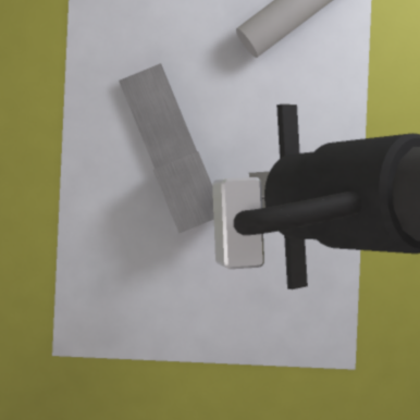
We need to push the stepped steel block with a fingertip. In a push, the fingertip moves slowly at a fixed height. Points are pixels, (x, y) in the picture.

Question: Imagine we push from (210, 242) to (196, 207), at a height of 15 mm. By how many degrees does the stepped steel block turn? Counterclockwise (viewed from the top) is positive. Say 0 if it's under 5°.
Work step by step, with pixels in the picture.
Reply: In the picture, it goes mostly up.
The center of mass is at (181, 173).
The push's line passes through the center of mass.
Pushing up, through the center of mass, slides it with almost no turn.
Answer: 0
